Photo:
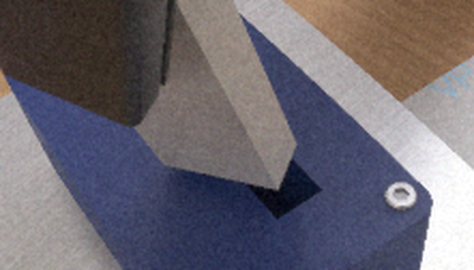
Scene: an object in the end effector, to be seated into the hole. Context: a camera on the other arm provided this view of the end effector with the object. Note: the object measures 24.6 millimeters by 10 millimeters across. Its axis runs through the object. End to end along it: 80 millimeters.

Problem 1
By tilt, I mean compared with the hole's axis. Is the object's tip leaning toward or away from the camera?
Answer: It's leaning away from the camera.
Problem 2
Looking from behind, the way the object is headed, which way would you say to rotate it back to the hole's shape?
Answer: Clockwise.
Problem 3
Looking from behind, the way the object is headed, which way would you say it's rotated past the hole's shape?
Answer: Counterclockwise.
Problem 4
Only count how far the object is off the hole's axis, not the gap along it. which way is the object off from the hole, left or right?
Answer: left
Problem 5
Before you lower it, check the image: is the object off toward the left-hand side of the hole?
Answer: Yes
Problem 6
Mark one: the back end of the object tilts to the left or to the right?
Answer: left
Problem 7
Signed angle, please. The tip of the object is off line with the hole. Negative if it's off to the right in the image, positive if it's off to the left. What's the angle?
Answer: -11°
